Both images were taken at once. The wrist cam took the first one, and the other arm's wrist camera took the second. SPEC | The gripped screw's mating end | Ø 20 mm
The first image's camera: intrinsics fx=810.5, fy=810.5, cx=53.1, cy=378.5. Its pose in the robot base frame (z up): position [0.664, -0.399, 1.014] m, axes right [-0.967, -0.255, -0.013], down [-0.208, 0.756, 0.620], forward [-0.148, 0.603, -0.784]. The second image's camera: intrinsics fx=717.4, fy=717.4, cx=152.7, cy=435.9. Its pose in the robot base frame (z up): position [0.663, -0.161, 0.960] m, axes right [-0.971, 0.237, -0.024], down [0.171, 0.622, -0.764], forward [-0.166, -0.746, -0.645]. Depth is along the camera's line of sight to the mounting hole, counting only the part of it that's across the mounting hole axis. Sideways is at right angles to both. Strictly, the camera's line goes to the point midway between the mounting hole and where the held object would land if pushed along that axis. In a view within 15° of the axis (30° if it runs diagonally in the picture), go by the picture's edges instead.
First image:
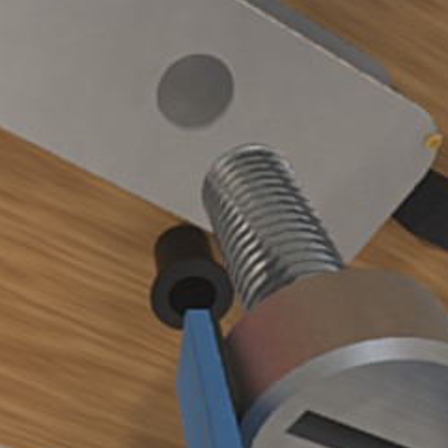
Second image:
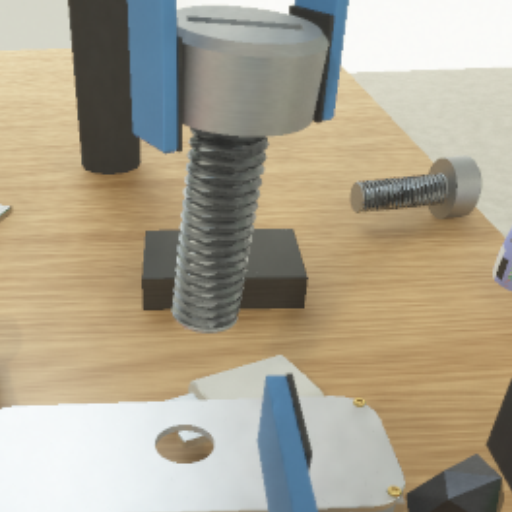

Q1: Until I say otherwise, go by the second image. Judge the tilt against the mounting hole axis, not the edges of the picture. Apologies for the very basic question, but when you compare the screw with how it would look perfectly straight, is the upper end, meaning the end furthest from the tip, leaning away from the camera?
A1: No
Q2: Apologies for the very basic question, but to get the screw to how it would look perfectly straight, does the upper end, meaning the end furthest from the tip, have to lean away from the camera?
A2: Yes
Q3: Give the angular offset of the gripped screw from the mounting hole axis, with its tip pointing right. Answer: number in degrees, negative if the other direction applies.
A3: -6
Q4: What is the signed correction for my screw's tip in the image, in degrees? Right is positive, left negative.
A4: 6°
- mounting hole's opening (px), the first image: (195, 93)
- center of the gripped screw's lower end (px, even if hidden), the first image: (245, 184)
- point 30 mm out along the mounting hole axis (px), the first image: (211, 138)
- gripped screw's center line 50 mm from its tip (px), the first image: (313, 332)
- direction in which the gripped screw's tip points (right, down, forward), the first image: [-0.05, -0.68, 0.73]
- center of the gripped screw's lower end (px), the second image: (204, 316)
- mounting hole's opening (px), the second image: (184, 443)
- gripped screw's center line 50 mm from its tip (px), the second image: (228, 143)
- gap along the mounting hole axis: 49 mm
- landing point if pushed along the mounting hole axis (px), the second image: (201, 443)
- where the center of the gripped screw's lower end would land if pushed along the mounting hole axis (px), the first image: (213, 103)
